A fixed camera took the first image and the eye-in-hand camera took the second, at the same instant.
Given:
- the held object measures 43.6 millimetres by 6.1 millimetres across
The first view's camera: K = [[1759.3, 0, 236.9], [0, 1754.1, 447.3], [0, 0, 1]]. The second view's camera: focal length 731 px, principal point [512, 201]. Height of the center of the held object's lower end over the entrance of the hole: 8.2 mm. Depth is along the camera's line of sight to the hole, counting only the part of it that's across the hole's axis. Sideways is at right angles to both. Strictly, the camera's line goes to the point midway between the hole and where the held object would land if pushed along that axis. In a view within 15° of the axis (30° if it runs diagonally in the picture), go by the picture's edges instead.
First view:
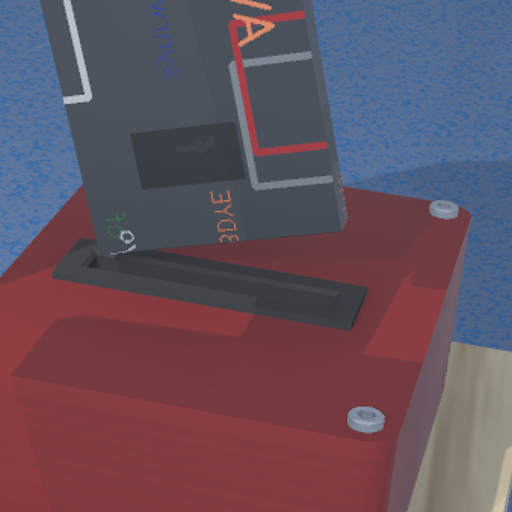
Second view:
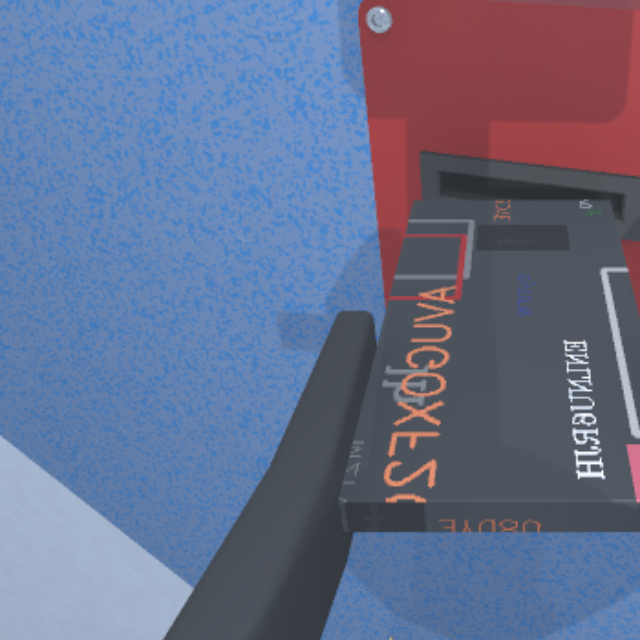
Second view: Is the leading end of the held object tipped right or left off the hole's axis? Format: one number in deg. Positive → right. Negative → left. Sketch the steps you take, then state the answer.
Leading end at [512, 211]
50 mm back along its center line: [512, 360]
If it were straight, that would be at [429, 349]
The difference has a component of 76.1 px right
At about 6.08 px/mm, that's 76.1 / 6.08 = 12.5 mm
Its rear end leans asin(12.5 / 50) = 14° that way, so its leading end points left
=> -14
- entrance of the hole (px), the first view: [211, 278]
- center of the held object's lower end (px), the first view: [222, 237]
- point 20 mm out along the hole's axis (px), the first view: [219, 172]
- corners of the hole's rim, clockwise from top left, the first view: [96, 251], [337, 292], [330, 308], [85, 265]
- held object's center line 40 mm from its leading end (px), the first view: [176, 9]
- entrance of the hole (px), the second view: [527, 196]
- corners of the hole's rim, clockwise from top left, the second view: [438, 172], [622, 196], [620, 221], [439, 197]
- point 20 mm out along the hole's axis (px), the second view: [503, 238]
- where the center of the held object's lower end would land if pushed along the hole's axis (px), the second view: [521, 195]
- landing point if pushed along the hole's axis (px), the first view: [219, 280]
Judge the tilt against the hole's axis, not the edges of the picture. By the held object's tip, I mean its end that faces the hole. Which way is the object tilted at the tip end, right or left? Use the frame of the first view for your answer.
Right
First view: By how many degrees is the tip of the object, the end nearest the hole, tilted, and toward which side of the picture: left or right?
15° to the right
